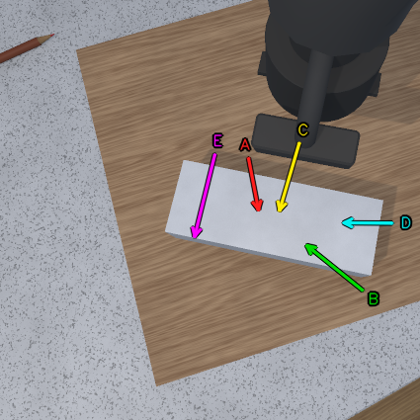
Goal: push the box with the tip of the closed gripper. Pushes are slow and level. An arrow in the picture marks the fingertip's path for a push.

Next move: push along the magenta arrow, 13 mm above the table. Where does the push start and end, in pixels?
From (214, 154) to (194, 236)

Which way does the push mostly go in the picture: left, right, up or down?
down

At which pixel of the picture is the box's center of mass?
(274, 220)

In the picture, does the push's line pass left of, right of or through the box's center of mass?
Left of it

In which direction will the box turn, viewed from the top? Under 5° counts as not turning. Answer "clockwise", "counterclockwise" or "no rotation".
counterclockwise
